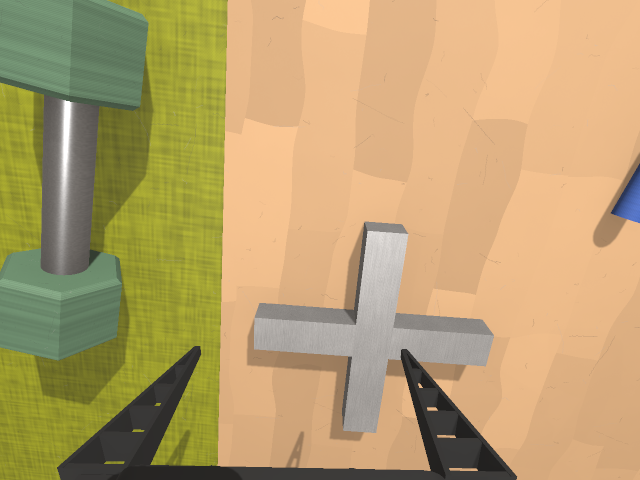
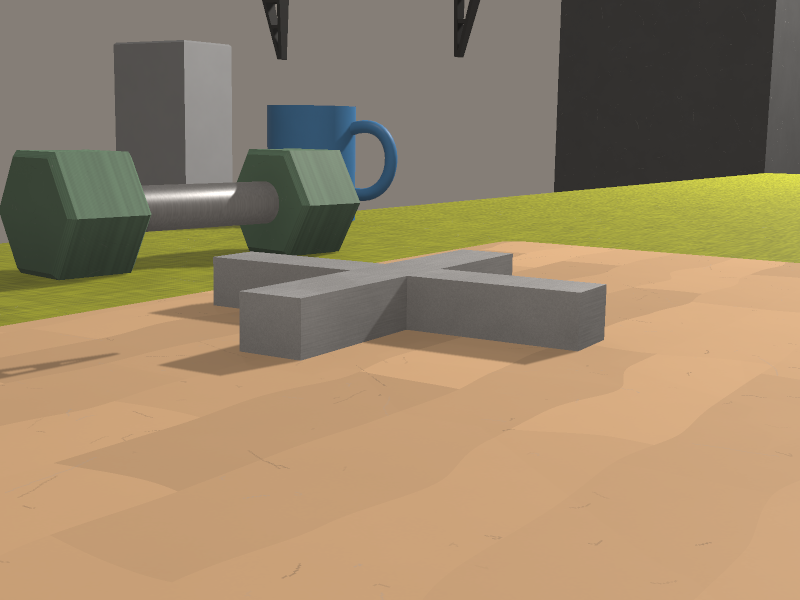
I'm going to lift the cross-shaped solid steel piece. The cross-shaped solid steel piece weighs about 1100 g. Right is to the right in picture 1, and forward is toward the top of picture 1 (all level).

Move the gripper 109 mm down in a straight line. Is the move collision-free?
No
